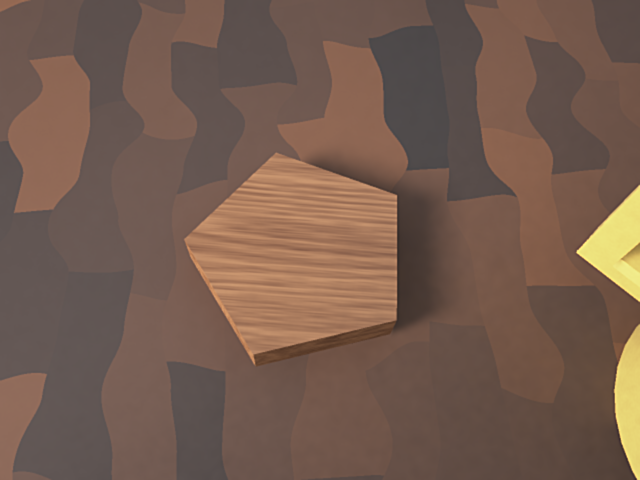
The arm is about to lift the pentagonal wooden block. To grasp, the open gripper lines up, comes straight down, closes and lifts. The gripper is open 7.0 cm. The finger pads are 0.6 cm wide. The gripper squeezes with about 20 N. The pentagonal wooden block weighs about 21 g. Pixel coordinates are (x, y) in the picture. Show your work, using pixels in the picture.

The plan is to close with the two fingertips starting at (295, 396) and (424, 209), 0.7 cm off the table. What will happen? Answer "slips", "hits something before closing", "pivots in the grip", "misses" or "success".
Way in: clear.
The fingers overlap it by 0.5 cm from their tips.
They meet a corner or a slope.
That's too steep for friction to hold.
Answer: slips
